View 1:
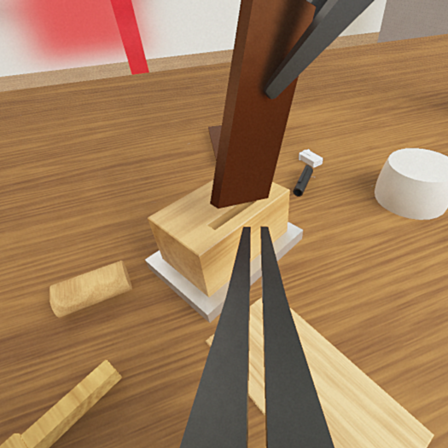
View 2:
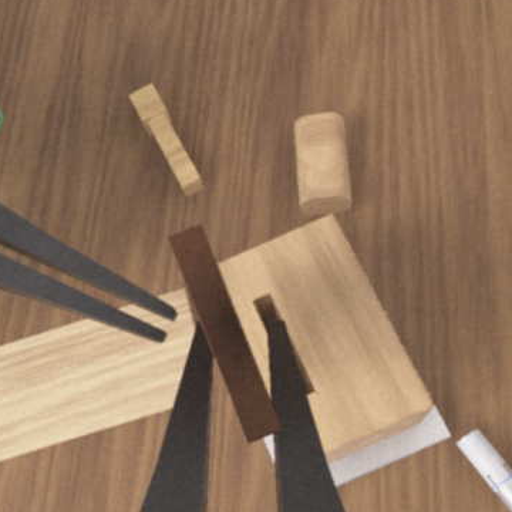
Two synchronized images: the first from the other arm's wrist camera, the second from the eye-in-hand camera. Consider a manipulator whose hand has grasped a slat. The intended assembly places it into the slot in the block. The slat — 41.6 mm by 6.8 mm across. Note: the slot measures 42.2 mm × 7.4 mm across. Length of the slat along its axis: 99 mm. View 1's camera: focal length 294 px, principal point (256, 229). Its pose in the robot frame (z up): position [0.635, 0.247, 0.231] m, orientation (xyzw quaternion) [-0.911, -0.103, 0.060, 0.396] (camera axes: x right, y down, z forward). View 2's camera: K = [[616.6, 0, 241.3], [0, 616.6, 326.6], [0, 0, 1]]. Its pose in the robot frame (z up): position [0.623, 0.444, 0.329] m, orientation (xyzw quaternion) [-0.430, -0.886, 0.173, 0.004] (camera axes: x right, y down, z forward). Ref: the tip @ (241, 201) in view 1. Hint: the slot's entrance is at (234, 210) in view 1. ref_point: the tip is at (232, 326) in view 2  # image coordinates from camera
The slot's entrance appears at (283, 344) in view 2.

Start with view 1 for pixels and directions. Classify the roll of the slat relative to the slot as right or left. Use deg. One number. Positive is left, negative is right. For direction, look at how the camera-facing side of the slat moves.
2
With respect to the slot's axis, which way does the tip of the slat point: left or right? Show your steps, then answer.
Tip at (241, 201)
50 mm back along its center line: (259, 110)
If it were straight, that would be at (234, 114)
The difference has a component of 26.8 px right
At about 2.07 px/mm, that's 26.8 / 2.07 = 12.9 mm
Its top leans asin(12.9 / 50) = 15° that way, so its tip points left
So: Left
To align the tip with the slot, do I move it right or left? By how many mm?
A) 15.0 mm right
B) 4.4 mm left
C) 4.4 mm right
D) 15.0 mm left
B
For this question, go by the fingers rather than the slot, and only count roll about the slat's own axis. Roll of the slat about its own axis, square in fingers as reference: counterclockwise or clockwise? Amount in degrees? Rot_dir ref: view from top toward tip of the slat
Counterclockwise, 21°
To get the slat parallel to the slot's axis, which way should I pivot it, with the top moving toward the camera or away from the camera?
Toward
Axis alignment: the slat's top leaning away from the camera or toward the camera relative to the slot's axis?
Away
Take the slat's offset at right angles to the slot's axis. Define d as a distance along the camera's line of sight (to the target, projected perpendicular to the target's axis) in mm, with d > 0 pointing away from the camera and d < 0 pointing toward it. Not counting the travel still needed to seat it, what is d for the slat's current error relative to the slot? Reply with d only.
-15.6
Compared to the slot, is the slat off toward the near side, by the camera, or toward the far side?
Toward the near side, 15.6 mm.
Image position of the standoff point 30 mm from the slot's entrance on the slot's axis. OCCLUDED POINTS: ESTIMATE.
(231, 171)
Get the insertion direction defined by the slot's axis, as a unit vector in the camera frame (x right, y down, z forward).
[0.03, 0.73, 0.68]
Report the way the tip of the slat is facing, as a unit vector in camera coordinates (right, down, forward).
[-0.21, 0.87, 0.45]
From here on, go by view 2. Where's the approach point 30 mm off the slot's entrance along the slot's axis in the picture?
(275, 318)
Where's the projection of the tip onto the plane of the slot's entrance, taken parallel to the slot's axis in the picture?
(240, 342)
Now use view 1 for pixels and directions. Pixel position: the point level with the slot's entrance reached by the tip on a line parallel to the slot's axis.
(243, 225)
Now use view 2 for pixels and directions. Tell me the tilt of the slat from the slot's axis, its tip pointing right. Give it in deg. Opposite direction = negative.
-1
